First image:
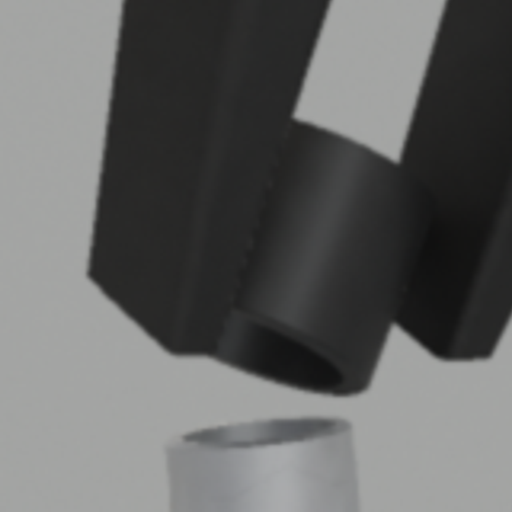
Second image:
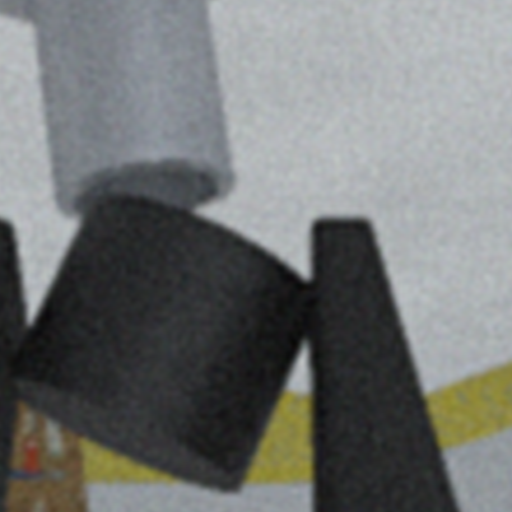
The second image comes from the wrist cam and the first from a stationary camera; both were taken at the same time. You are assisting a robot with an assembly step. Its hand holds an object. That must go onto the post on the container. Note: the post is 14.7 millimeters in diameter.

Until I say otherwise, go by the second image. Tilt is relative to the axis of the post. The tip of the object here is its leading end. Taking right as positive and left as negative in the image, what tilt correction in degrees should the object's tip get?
-32.4°
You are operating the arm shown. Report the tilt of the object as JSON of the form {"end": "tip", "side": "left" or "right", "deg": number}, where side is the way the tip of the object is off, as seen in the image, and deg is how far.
{"end": "tip", "side": "right", "deg": 32.4}
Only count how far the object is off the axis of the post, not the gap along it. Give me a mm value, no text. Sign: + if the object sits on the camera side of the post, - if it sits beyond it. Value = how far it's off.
5
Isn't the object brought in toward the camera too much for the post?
Yes
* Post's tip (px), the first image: [258, 430]
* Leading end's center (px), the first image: [249, 345]
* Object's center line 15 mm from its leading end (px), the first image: [317, 167]
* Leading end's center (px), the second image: [206, 255]
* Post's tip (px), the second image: [146, 197]
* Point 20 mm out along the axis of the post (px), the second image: [180, 439]
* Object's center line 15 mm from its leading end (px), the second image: [122, 432]
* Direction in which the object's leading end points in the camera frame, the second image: [0.40, -0.87, 0.29]
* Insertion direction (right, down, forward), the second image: [-0.15, -0.94, 0.32]
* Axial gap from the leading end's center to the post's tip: 7 mm
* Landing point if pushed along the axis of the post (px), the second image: [192, 166]
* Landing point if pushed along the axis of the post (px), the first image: [257, 441]
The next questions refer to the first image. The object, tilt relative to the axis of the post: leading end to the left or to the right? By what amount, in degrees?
Left, 25.7°
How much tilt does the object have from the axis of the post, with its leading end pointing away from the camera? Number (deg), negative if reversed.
-20.4
